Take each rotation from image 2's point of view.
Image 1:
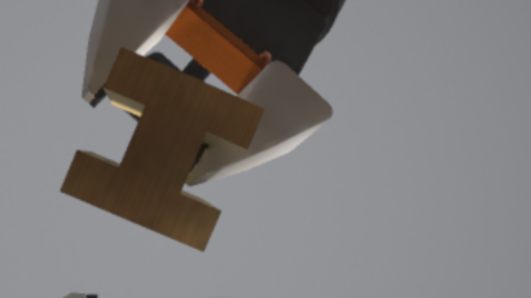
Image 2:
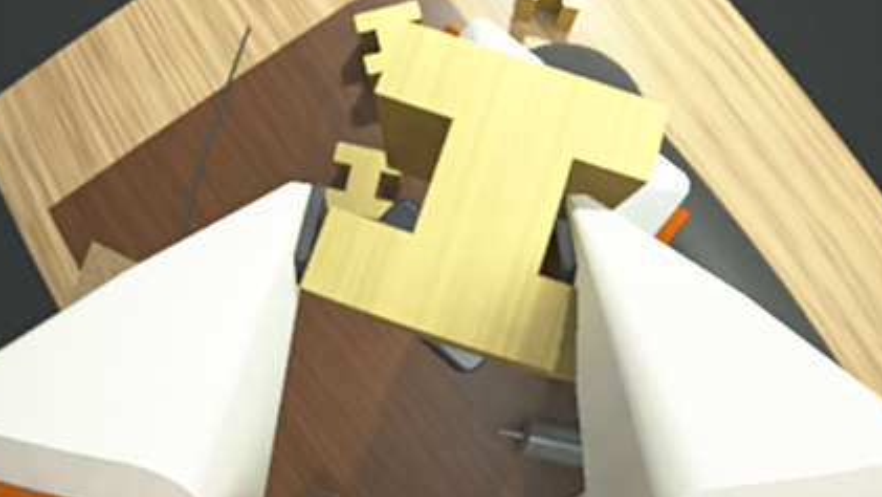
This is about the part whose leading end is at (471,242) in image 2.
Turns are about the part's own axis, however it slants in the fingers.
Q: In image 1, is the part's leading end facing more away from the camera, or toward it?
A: Toward
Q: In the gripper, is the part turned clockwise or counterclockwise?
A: Clockwise
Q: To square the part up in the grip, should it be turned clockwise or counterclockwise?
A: Counterclockwise
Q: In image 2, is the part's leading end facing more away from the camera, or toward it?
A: Away
